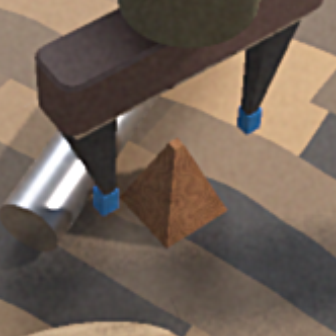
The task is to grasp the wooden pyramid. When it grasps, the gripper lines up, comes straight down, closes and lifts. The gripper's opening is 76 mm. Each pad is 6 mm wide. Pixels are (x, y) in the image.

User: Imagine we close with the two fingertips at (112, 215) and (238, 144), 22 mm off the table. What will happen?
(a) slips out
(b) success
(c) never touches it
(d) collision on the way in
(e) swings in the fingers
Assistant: b
